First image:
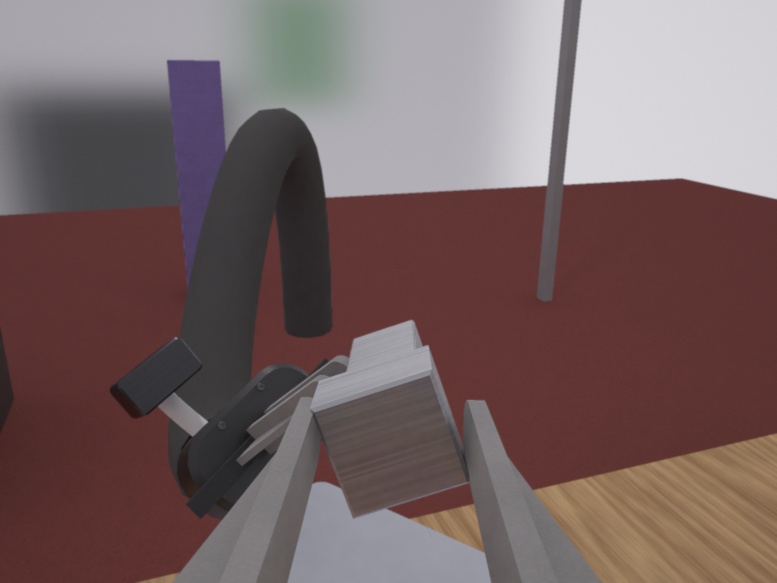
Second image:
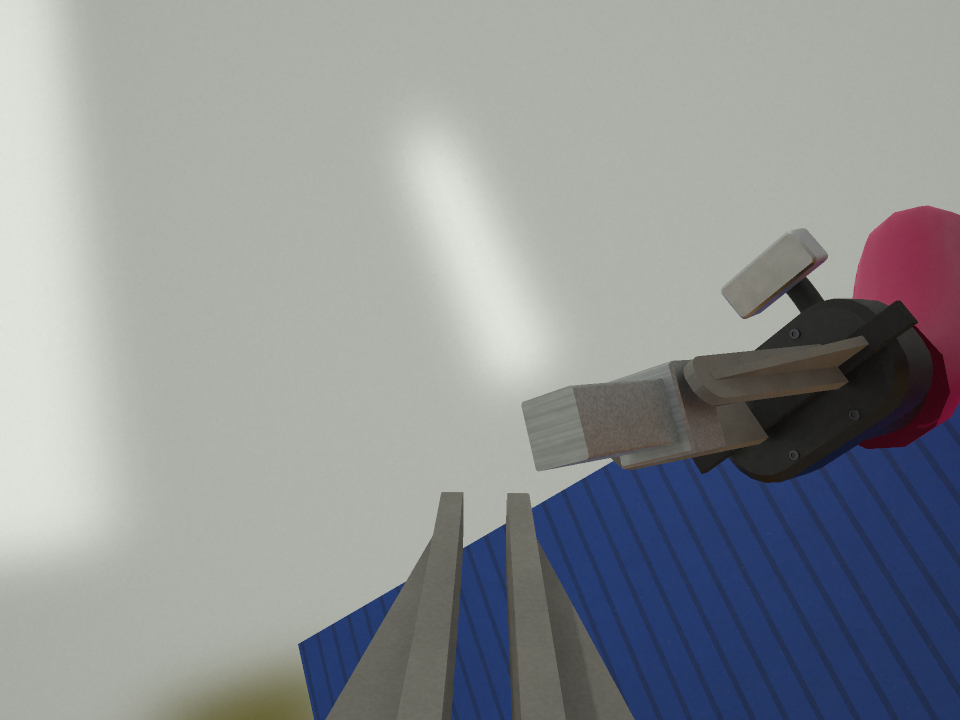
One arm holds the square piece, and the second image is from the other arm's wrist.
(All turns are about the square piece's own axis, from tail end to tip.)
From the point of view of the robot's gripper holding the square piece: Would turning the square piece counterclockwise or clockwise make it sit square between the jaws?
Clockwise

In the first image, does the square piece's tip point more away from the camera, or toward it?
Away

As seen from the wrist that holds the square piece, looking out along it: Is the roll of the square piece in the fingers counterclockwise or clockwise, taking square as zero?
Counterclockwise
